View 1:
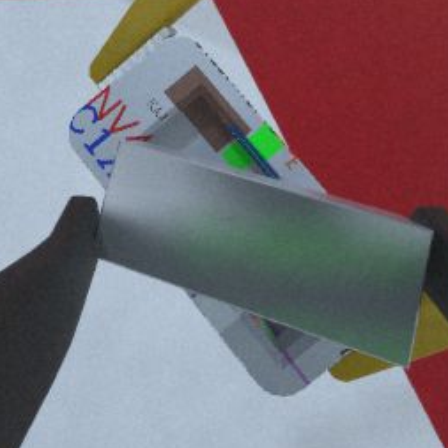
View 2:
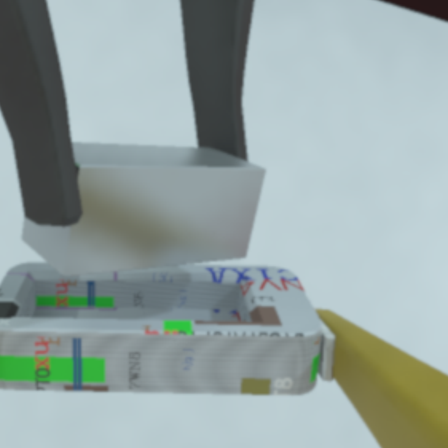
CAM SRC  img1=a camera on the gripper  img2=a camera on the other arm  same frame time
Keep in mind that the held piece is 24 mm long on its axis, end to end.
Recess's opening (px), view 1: (240, 222)
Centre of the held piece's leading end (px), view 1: (252, 225)
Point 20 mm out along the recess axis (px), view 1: (249, 246)
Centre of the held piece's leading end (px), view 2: (139, 250)
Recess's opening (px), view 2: (135, 293)
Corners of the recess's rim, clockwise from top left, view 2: (34, 272), (239, 276), (253, 317), (15, 313)
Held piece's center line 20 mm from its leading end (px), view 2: (153, 172)
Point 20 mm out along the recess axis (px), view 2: (136, 219)
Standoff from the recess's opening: 12.9 mm
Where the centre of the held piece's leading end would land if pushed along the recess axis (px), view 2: (138, 297)
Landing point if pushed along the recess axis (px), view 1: (246, 212)
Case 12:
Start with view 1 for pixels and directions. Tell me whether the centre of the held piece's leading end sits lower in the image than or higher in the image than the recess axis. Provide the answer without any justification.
Higher
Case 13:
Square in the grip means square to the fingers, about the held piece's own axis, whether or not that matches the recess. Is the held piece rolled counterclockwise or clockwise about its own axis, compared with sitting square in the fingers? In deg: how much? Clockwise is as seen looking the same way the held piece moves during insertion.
Clockwise, 14°
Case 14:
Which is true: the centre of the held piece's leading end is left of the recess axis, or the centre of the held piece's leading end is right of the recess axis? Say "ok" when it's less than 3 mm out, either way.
ok
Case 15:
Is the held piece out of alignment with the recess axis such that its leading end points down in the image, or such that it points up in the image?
Down
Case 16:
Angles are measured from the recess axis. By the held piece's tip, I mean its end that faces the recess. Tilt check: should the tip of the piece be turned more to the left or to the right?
left
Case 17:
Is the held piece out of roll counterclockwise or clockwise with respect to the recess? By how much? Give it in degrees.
Counterclockwise, 36°
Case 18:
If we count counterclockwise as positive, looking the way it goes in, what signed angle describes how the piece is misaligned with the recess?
36°
